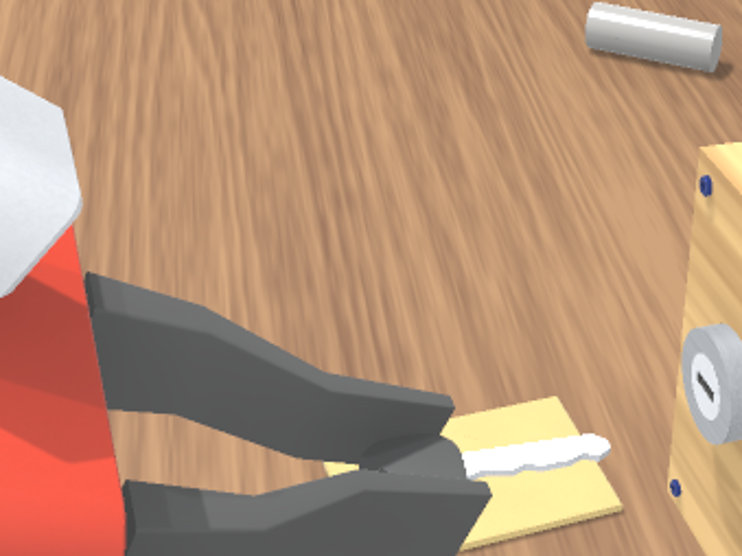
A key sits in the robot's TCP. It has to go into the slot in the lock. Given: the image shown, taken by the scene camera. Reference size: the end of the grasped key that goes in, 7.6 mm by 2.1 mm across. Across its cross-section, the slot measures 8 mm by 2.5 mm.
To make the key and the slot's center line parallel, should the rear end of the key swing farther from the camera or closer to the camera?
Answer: Closer
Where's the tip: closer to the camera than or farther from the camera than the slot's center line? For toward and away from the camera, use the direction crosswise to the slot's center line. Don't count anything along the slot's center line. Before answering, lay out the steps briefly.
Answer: Tip at (608, 446), slot at (705, 386)
Gap along the axis ≈ 10.8 mm
Pushed straight in, it lands at (653, 437)
Its miss has a component of 60.6 px farther from the camera
Scale that way ≈ 1.65 px/mm
Offset = 60.6 / 1.65 = 36.7 mm
So: Farther
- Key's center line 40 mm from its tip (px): (427, 474)
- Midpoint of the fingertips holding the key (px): (451, 476)
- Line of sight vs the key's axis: 77°
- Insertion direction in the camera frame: [0.92, -0.18, 0.36]
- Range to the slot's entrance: 26.4 cm
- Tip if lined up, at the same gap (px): (655, 396)
